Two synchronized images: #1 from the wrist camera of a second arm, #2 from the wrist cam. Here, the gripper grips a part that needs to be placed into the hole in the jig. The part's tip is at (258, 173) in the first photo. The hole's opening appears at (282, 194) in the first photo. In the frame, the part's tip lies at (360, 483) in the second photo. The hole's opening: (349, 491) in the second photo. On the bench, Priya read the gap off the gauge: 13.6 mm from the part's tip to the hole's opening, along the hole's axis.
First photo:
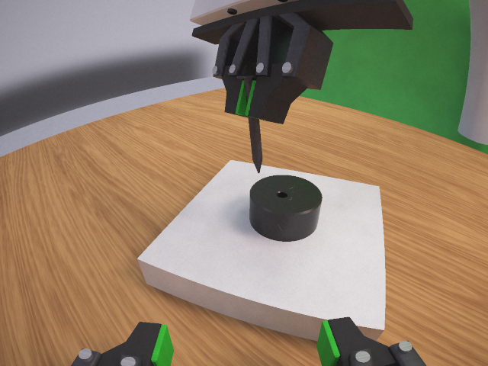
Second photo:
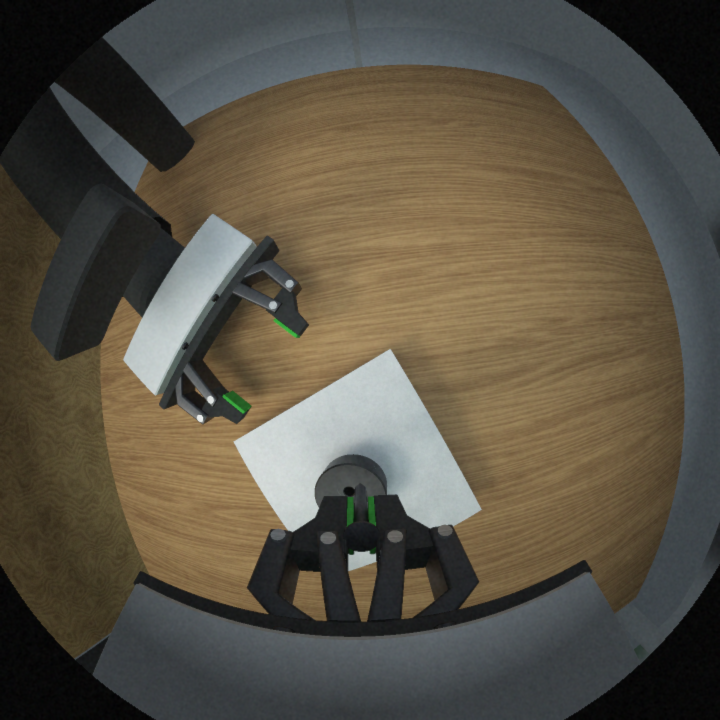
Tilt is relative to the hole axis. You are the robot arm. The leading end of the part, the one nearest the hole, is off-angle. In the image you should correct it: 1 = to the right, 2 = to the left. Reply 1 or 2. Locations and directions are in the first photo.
2

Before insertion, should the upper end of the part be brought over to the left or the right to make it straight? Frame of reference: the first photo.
right

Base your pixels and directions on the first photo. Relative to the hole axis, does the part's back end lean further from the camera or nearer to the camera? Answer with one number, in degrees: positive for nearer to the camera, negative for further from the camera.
-3

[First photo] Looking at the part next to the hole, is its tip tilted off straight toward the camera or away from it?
Its tip is tilted off toward the camera.

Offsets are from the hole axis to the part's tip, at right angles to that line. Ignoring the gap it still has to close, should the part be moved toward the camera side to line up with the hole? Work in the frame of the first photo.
No

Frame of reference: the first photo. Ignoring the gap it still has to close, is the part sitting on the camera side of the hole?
Yes
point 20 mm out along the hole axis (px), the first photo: (284, 161)
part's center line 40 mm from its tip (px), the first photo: (251, 95)
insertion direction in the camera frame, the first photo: [0.01, 0.86, 0.51]
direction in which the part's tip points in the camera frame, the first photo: [0.10, 0.88, 0.45]
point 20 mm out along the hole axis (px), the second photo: (343, 508)
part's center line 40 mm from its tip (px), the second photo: (361, 523)
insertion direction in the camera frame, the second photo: [0.10, 0.09, 0.99]
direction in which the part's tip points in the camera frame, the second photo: [-0.01, 0.12, 0.99]
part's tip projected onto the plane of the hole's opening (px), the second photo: (362, 474)
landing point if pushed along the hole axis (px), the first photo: (258, 195)
